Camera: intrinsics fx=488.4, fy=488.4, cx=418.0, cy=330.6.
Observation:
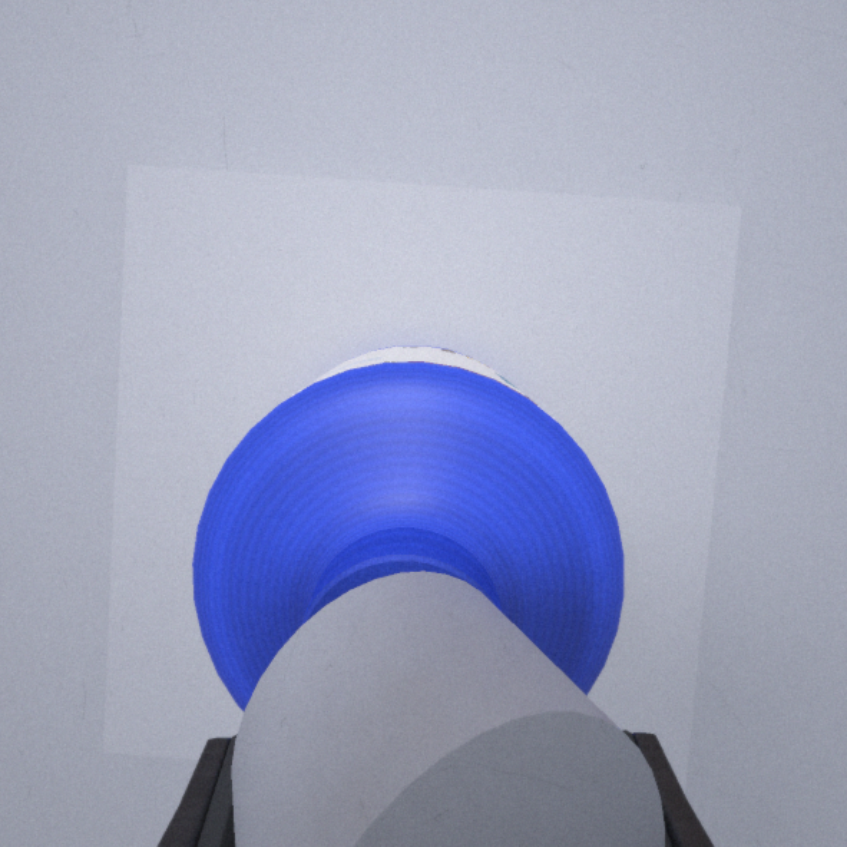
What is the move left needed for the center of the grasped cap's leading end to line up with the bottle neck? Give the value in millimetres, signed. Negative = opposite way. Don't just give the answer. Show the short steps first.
Leading end at (390, 720), bottle neck at (403, 663)
Gap along the axis ≈ 9.5 mm
Pushed straight on, it lands at (394, 663)
Its miss has a component of 8.3 px left
Scale that way ≈ 7.13 px/mm
Offset = 8.3 / 7.13 = 1.2 mm
Final answer: -1.2
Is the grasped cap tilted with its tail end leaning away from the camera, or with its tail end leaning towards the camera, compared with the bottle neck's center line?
Towards
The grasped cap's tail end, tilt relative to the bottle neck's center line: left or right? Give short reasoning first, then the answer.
Leading end at (390, 720)
10 mm back along its center line: (425, 794)
If it were straight, that would be at (383, 803)
The difference has a component of 41.0 px right
At about 9.88 px/mm, that's 41.0 / 9.88 = 4.1 mm
Its tail end leans asin(4.1 / 10) = 24° that way, so its leading end points left
Final answer: Right
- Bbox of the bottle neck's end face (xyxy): [298, 561, 507, 763]
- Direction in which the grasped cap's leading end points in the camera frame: [-0.41, -0.03, 0.91]
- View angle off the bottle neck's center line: 37 degrees
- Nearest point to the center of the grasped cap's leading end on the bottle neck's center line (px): (399, 720)
